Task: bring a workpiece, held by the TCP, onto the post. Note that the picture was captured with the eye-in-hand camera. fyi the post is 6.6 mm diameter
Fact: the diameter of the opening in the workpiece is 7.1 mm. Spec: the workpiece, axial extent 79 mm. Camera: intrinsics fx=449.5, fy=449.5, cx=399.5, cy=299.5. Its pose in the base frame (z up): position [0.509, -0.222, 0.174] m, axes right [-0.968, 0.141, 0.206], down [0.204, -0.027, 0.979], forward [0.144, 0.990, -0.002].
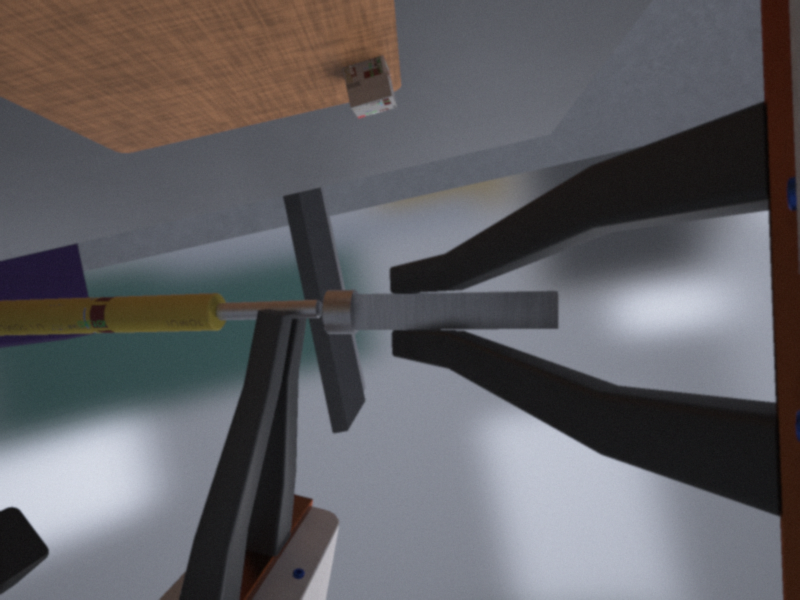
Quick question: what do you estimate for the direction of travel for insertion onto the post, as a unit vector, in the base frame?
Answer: [0.98, 0.00, -0.17]
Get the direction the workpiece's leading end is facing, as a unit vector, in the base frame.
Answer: [0.98, 0.00, -0.19]
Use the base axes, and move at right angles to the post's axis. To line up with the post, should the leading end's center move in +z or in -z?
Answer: -z
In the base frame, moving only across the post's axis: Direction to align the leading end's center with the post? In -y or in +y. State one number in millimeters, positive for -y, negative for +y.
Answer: 0
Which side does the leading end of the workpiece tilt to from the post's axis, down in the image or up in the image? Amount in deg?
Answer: Up, 1°
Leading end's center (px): (328, 312)
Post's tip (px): (321, 308)
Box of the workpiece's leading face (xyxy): [321, 290, 334, 333]
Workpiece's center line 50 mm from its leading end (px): (468, 310)
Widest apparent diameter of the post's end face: 13 px
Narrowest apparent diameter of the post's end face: 4 px
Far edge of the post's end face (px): (323, 308)
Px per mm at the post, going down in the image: 2.8
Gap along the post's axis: 3 mm
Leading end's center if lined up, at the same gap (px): (328, 308)
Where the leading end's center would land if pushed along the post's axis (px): (321, 312)
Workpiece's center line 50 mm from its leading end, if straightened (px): (468, 308)
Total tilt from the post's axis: 1°
